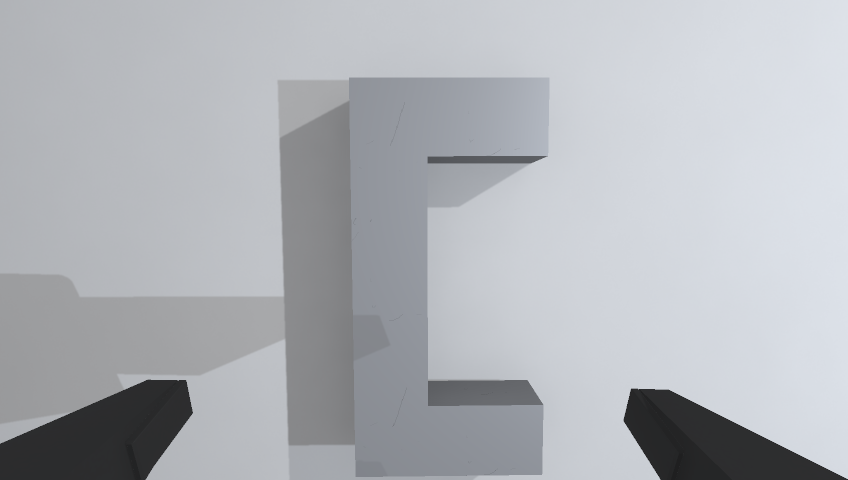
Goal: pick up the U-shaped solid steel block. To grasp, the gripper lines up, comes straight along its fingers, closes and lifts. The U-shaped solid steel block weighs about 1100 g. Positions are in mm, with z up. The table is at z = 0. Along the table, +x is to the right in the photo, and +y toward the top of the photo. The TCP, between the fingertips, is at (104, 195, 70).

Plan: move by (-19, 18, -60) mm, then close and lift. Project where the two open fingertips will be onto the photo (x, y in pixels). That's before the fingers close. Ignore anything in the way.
(228, 279) and (499, 285)

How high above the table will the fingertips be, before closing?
10 mm

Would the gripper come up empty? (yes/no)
no
